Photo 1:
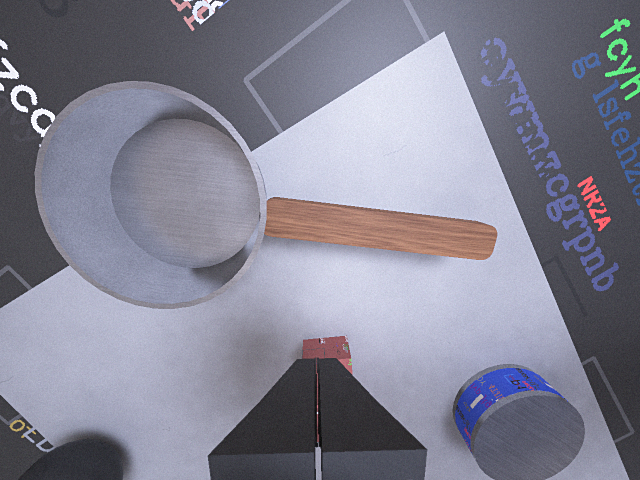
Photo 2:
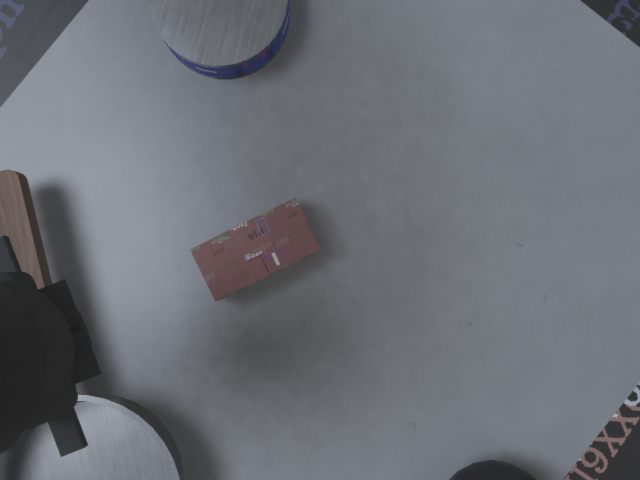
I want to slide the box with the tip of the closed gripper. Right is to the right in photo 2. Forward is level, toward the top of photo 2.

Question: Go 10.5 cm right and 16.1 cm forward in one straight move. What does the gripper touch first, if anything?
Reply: Nothing
